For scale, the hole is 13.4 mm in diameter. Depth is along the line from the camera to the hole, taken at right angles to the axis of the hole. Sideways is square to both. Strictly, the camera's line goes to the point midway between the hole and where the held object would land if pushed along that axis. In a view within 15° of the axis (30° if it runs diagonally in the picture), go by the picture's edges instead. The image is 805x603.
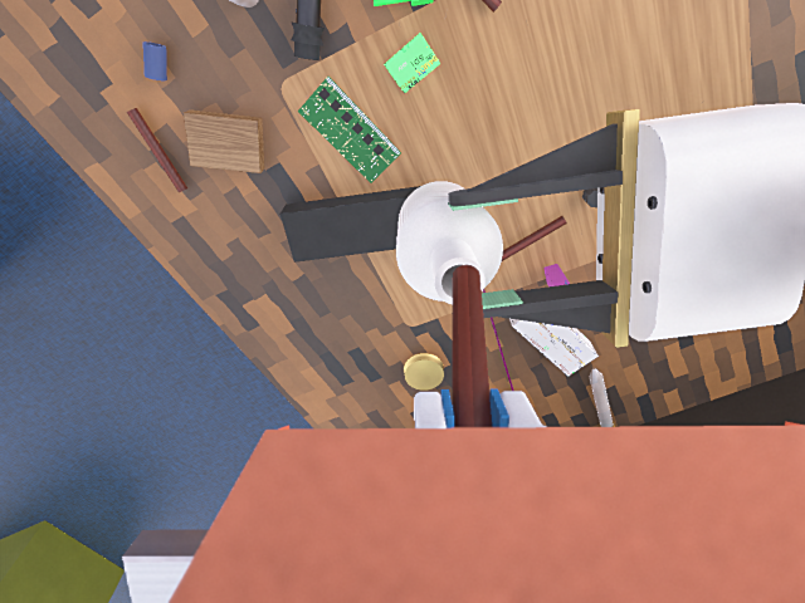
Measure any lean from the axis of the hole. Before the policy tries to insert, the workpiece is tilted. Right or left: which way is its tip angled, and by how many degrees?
Right, 10 degrees
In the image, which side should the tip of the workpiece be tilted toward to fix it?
Left
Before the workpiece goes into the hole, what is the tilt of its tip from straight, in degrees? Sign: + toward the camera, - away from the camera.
+14°
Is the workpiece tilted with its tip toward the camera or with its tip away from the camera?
It's tilted 14° with its tip toward the camera.
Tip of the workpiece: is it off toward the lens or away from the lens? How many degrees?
Toward the lens, 14°
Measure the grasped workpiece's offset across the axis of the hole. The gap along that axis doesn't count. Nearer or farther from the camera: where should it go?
farther
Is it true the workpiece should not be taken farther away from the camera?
No
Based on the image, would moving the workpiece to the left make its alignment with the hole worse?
No
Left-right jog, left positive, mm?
3.0 mm
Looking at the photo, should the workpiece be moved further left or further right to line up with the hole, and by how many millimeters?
Further left, 3.0 mm
